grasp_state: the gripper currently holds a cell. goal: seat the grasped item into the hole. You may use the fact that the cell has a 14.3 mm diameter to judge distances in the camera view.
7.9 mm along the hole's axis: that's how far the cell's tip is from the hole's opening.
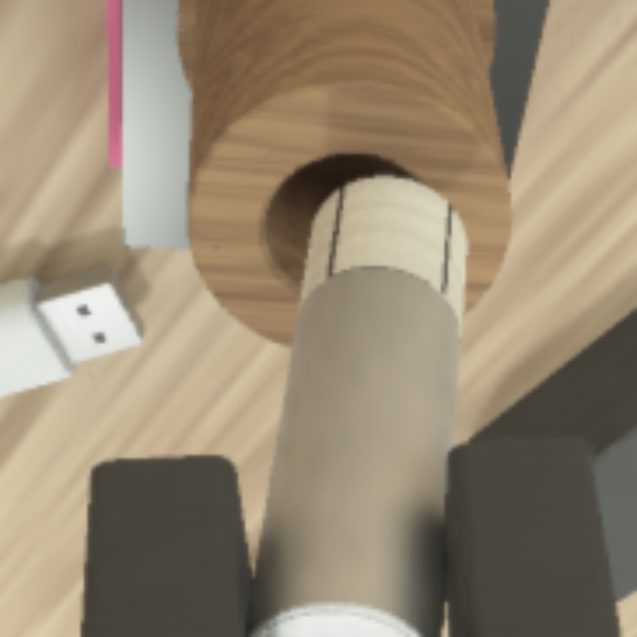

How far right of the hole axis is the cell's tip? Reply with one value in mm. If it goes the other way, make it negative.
4
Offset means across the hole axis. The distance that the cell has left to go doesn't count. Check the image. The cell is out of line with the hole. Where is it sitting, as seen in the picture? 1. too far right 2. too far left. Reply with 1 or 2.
1
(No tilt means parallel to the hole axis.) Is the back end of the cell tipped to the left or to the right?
left
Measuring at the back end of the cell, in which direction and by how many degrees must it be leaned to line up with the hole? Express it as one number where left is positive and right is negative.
-7°
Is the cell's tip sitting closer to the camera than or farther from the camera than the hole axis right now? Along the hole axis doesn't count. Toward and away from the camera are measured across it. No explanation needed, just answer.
Closer
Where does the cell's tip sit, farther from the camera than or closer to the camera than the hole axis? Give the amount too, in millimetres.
4 mm closer
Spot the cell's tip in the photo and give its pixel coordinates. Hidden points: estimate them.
[389, 242]
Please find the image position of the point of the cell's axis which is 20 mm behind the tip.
[372, 388]
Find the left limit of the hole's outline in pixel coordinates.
[265, 240]
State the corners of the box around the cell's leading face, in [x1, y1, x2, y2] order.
[311, 174, 466, 304]
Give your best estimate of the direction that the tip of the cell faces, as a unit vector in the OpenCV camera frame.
[0.06, -0.78, 0.62]
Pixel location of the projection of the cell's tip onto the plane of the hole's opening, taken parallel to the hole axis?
[384, 192]
